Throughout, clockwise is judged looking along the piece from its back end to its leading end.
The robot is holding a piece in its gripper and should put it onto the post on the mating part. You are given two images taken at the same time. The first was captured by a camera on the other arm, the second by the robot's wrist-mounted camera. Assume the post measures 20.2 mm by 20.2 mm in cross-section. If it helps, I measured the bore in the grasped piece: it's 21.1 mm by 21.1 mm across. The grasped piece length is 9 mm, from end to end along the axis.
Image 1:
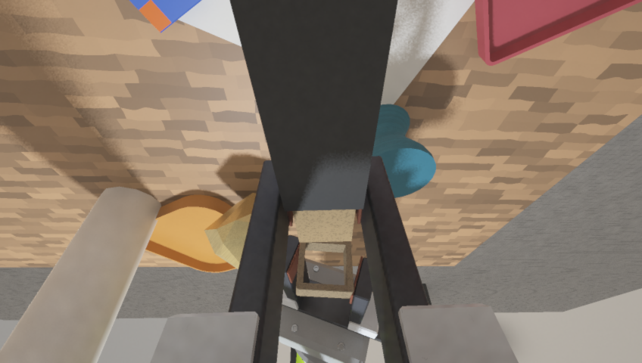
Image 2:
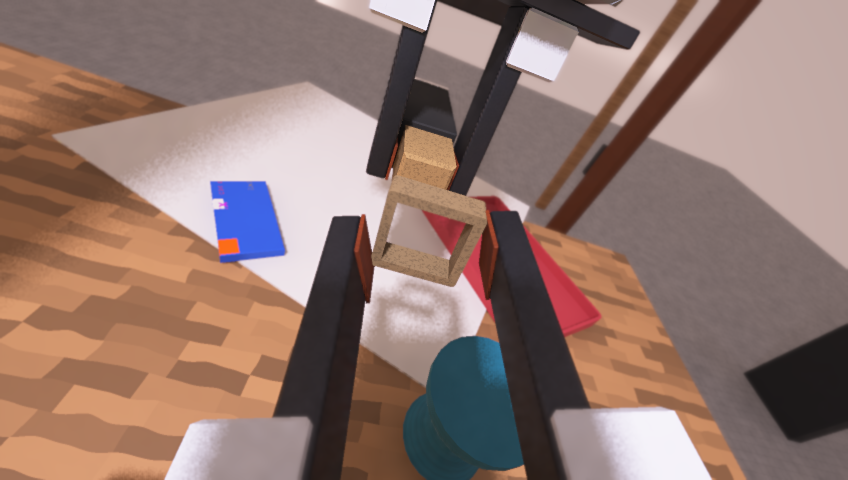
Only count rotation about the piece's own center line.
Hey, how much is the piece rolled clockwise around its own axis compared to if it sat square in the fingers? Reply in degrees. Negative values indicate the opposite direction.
+18

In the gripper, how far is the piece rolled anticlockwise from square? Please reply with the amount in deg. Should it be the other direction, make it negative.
-18
